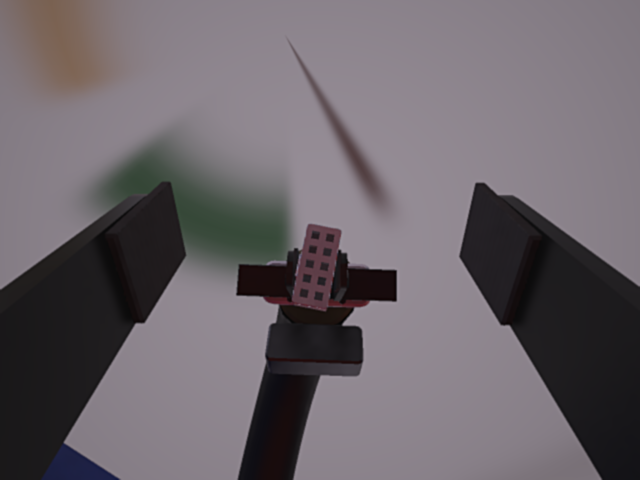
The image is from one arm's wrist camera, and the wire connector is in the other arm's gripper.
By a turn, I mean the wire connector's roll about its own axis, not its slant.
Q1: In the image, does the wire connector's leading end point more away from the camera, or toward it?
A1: toward
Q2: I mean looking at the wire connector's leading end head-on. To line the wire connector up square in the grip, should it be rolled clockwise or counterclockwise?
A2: counterclockwise
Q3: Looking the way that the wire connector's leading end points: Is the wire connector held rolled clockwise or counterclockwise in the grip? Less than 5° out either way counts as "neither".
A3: counterclockwise
